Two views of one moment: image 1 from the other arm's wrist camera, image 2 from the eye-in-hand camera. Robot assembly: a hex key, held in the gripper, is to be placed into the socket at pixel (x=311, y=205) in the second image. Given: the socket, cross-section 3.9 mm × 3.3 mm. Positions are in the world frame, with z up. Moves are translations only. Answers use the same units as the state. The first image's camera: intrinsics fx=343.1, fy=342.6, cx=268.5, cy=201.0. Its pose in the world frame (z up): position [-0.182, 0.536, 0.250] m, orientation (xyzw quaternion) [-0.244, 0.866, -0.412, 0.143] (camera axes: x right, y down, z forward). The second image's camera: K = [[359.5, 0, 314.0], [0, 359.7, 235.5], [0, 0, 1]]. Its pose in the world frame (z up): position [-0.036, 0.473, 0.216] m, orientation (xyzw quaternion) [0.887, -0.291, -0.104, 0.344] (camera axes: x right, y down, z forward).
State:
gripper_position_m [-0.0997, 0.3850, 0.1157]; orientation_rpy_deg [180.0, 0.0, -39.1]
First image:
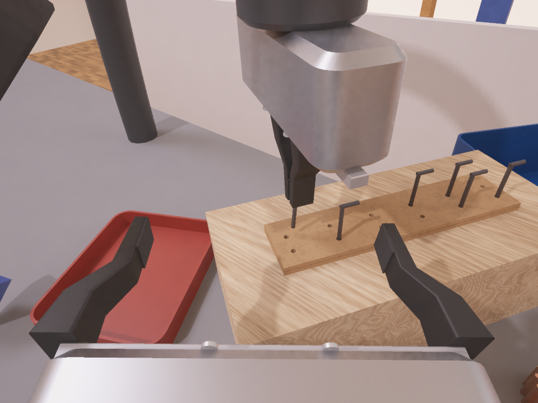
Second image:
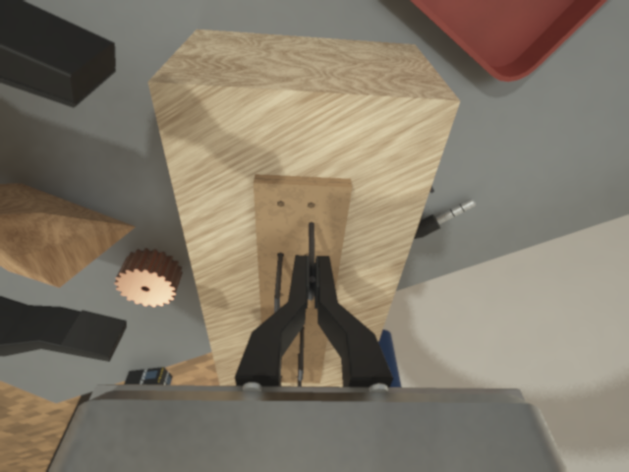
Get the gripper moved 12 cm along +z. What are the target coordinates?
[-0.0997, 0.3850, 0.2357]

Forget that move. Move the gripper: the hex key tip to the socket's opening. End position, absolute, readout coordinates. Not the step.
[-0.0968, 0.3891, 0.1087]
